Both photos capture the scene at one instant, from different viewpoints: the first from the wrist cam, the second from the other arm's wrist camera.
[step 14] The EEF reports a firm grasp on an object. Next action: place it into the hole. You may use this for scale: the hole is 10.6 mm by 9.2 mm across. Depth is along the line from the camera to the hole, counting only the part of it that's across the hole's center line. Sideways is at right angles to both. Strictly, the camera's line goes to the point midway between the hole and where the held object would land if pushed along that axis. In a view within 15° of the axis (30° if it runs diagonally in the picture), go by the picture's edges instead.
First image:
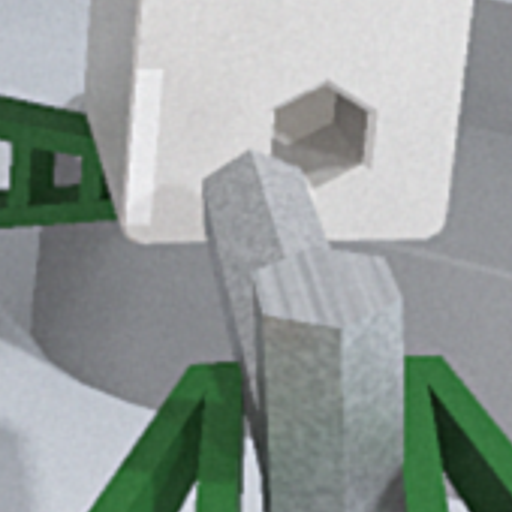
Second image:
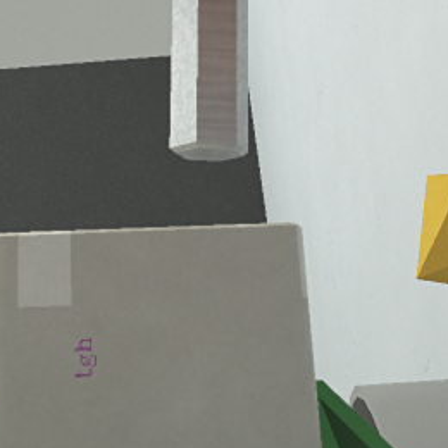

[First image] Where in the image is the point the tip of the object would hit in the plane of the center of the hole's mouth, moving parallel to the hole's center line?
(227, 150)
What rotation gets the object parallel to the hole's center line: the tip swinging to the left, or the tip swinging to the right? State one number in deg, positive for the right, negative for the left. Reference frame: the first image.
-5
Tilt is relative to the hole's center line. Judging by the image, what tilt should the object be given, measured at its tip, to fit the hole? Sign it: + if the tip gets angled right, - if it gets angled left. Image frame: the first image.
-5°
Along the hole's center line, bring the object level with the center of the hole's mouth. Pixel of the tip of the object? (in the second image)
(214, 239)
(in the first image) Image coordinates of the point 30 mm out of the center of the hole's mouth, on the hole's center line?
(418, 286)
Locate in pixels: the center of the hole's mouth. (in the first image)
(321, 140)
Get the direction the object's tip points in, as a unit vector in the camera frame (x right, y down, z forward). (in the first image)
[-0.17, -0.29, 0.94]
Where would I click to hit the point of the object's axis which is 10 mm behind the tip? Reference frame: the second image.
(209, 77)
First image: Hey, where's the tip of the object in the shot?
(251, 197)
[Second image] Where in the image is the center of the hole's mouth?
(202, 252)
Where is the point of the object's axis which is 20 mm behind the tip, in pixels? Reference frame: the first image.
(288, 321)
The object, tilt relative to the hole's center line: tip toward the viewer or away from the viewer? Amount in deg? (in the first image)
1° toward
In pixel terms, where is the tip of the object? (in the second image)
(209, 154)
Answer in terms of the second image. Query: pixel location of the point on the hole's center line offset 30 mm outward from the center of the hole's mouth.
(190, 39)
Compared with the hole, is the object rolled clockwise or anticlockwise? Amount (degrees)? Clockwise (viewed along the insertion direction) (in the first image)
8° anticlockwise
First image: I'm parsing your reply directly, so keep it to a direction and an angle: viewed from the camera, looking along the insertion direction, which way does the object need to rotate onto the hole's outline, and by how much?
clockwise 8°
